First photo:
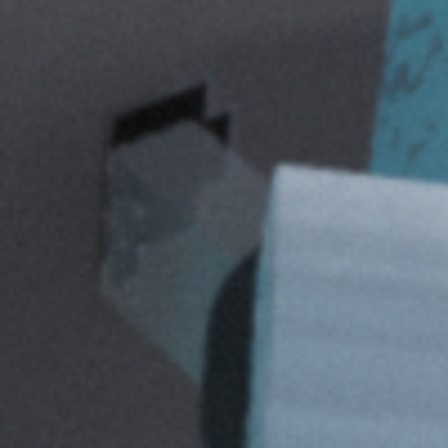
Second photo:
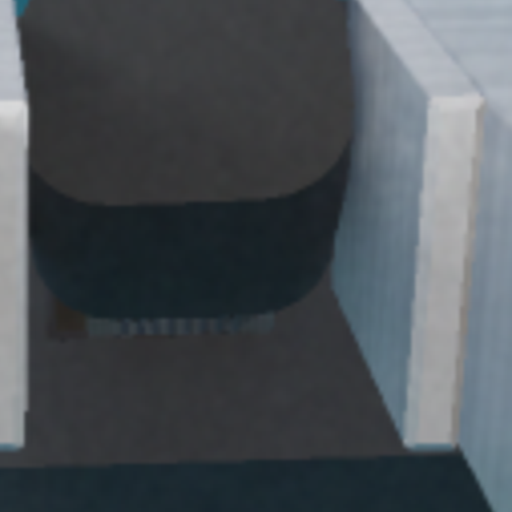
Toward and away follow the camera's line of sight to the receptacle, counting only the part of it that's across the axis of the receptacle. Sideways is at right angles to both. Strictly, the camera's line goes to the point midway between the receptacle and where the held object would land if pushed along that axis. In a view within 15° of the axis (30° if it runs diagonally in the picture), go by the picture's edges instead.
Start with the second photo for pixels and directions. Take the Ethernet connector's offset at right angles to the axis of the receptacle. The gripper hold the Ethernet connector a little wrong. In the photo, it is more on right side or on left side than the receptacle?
Right side
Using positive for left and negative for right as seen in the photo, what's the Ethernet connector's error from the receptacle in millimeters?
-2 mm
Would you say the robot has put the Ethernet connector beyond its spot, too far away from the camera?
No
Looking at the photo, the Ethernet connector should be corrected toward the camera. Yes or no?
No
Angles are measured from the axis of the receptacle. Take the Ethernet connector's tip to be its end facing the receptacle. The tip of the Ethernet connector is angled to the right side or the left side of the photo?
It is angled to the right side.
